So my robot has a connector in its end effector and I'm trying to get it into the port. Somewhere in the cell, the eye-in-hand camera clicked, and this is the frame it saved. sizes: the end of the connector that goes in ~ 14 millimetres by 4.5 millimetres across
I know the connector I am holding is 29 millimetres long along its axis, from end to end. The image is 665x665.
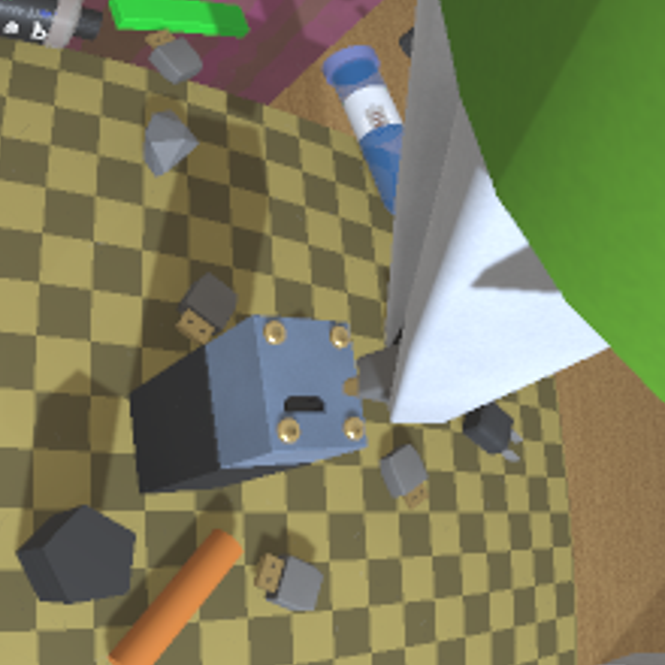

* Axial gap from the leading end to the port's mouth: 24.0 mm
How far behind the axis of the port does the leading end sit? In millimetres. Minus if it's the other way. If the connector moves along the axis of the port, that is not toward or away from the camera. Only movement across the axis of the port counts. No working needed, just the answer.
0.2
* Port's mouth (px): [304, 404]
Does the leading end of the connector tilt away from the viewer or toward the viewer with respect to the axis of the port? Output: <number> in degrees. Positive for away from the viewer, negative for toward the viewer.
0
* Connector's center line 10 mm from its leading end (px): [389, 382]
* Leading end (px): [362, 390]
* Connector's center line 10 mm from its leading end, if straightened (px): [389, 380]
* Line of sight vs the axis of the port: 38°
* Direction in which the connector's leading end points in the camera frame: [-0.54, 0.09, 0.84]
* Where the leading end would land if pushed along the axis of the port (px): [307, 410]
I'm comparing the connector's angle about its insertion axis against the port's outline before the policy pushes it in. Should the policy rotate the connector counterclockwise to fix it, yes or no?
Yes.
